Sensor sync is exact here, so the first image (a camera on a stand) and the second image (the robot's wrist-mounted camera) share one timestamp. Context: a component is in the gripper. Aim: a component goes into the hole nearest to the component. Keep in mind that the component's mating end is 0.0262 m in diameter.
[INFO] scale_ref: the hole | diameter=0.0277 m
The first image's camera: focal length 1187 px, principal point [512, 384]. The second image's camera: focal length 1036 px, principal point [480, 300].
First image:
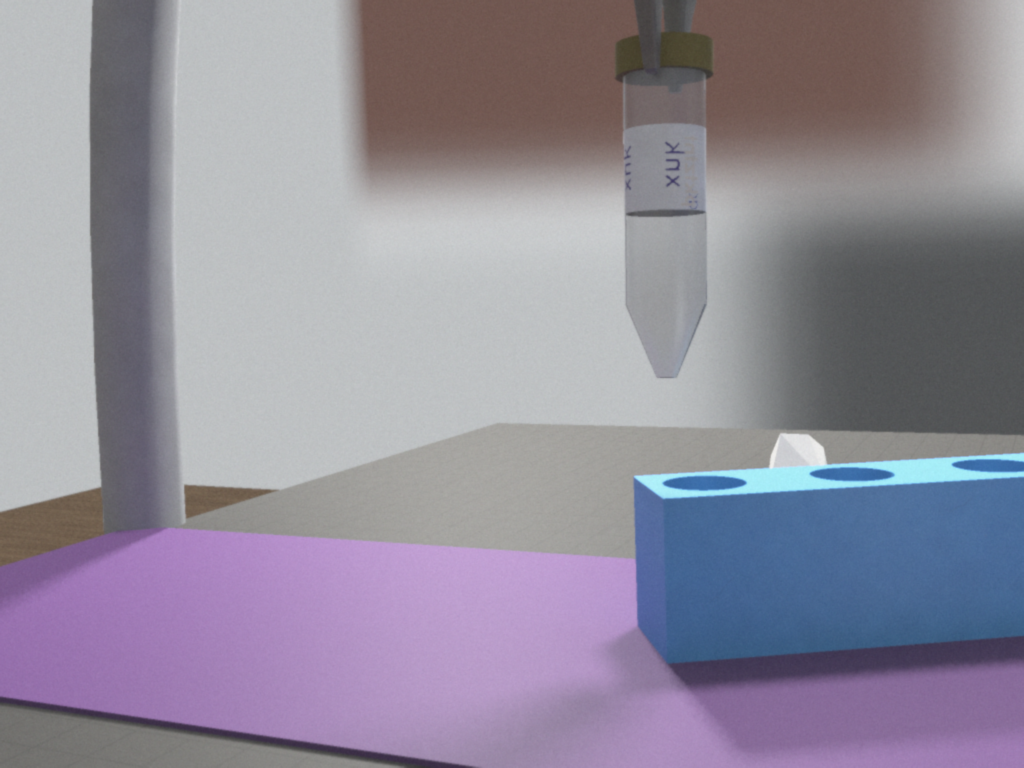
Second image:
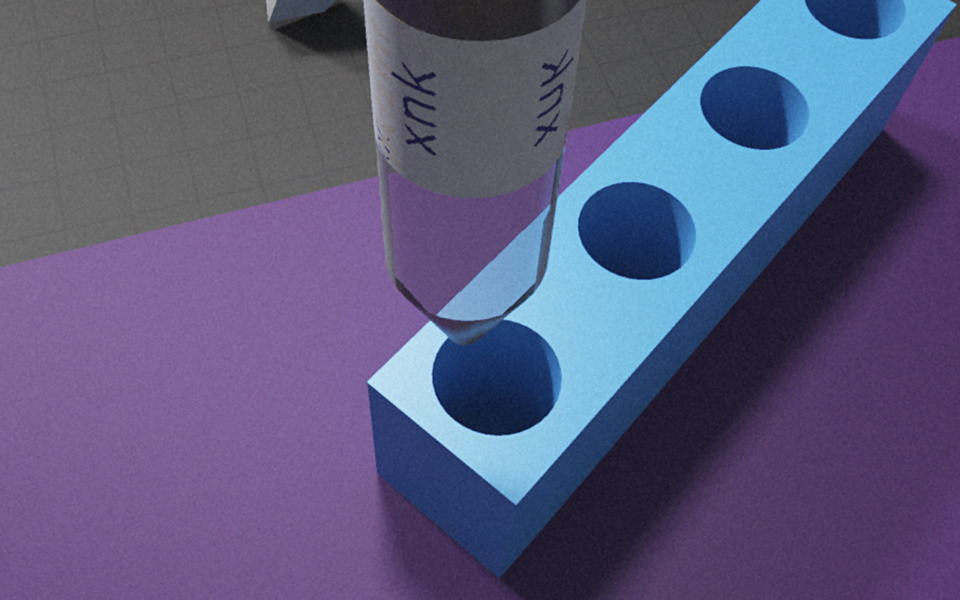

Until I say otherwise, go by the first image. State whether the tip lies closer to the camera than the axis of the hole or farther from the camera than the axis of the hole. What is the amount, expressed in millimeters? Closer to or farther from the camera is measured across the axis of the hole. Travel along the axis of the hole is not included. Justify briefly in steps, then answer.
The first image: tip at [666, 377], hole at [704, 482]
The second image: tip at [464, 329], hole at [496, 375]
Let g be the gap along the axis, d the offset away from the first image's camera, and s the offset to the right in the first image
s ≈ -11.5 mm
In the first image it looks 34.3 mm out along the axis: 0.98 g + 0.18 d = 34.3
In the second image it looks -6.9 mm across the axis (right is positive): -0.66 d + 0.75 s = -6.9
Solving: g = 35.5 mm, d = -2.6 mm
Final answer: closer, 2.6 mm
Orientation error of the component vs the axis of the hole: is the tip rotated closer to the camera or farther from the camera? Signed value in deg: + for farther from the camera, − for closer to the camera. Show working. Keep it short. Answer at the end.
If it were straight, the component would be seen about 85° from end-on
It's seen about 87° from end-on
Its top leans 87 - 85 = 2° farther from the camera, so its tip points closer to the camera
Final answer: -2
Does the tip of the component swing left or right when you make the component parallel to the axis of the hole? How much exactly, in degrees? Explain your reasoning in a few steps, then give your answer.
Tip at [666, 377]
50 mm back along its center line: [665, 223]
If it were straight, that would be at [662, 222]
The difference has a component of 2.2 px right
At about 3.13 px/mm, that's 2.2 / 3.13 = 0.7 mm
Its top leans asin(0.7 / 50) = 1° that way, so its tip points left
Final answer: right, 1°
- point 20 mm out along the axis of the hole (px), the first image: [703, 422]
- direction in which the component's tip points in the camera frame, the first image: [0.02, 1.00, 0.05]
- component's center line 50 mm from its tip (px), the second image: [470, 138]
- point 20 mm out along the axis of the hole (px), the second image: [503, 329]
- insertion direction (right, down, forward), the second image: [-0.05, 0.51, 0.86]
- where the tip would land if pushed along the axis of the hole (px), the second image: [458, 411]
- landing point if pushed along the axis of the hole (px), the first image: [669, 484]
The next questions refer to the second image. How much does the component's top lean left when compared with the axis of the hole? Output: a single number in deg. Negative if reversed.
1
